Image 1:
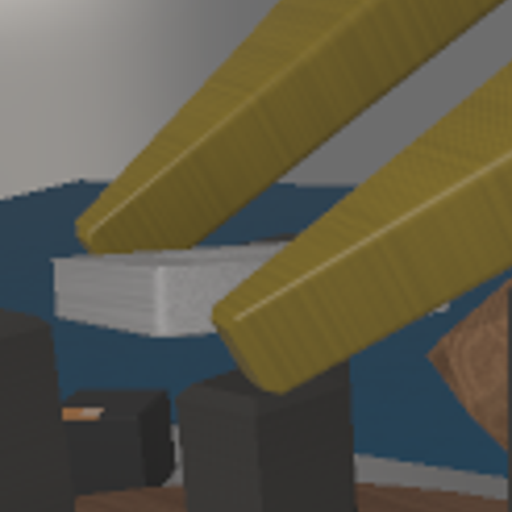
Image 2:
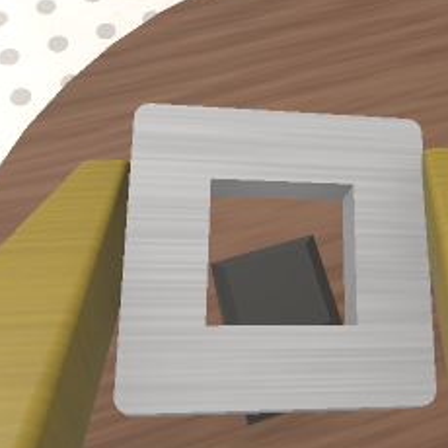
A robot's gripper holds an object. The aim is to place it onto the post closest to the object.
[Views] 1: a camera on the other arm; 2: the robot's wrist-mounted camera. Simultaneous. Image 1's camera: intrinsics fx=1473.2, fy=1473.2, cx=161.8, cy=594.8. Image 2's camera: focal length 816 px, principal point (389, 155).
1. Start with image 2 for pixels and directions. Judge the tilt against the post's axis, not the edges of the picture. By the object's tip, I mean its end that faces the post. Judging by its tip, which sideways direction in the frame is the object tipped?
Left
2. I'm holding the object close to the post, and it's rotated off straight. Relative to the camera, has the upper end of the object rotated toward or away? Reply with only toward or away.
toward
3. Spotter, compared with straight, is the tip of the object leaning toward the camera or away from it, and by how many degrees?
Away from the camera, 5°
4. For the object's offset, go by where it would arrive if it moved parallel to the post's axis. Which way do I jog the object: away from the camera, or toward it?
toward
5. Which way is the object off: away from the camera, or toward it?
away
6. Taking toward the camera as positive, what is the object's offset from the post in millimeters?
-1.4 mm
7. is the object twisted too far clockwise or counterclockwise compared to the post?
clockwise
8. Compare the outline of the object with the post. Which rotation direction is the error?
Clockwise
